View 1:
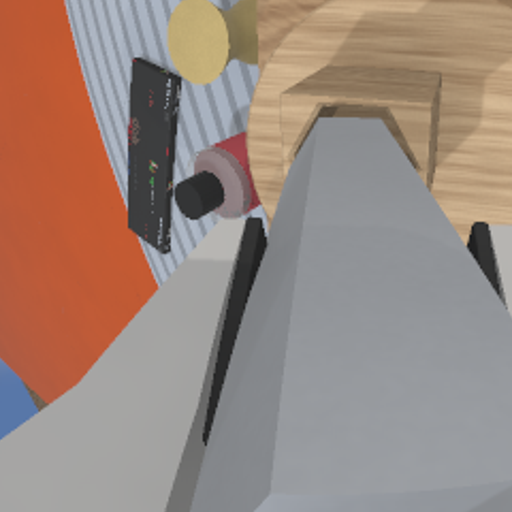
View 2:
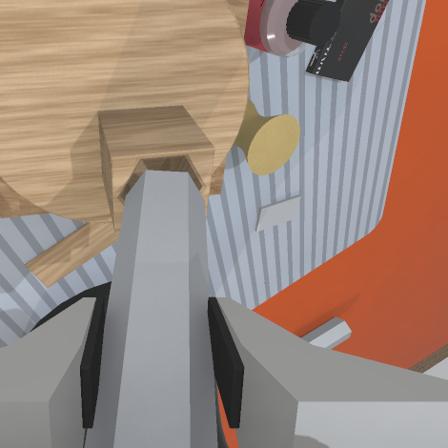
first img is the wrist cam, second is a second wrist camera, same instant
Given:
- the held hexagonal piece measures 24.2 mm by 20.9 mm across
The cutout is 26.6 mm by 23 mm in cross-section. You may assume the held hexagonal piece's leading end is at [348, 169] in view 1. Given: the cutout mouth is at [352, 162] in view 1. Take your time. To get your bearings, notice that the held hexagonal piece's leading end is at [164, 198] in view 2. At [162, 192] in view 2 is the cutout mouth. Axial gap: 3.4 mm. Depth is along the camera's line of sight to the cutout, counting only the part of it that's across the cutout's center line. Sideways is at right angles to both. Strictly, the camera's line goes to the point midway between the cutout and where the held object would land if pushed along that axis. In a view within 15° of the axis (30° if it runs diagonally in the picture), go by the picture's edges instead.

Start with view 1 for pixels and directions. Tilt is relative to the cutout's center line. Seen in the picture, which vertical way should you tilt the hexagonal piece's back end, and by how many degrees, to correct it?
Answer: Down, 7°
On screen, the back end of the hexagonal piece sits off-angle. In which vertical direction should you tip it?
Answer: Down
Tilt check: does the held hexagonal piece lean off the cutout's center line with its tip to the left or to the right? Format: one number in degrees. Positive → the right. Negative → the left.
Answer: -16
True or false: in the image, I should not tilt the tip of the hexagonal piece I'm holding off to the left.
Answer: True
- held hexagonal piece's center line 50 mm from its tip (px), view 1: [366, 287]
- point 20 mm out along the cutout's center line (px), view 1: [325, 203]
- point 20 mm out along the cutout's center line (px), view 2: [180, 232]
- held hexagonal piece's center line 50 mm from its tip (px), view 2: [156, 352]
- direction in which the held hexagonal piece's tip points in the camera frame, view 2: [0.08, -0.70, 0.71]
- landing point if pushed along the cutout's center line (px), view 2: [162, 192]
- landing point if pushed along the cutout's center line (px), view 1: [352, 163]
